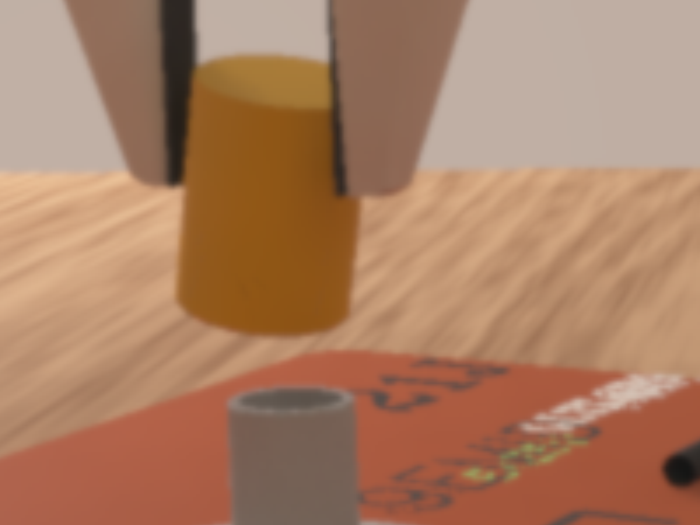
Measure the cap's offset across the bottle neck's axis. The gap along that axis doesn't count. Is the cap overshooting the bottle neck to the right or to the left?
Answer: left
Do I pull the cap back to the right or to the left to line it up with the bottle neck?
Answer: right
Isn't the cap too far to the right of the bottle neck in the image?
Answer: No
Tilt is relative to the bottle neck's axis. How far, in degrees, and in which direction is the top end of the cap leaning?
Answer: 8° to the right
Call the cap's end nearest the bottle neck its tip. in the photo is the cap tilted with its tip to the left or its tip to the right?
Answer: left
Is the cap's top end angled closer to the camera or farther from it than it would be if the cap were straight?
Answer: It's angled closer to the camera.
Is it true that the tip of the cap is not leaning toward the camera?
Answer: Yes
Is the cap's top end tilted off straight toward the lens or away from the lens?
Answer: Toward the lens, 12 degrees.
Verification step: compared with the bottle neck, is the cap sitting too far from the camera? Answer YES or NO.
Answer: NO
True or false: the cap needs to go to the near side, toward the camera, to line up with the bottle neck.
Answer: False
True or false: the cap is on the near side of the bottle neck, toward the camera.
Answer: True
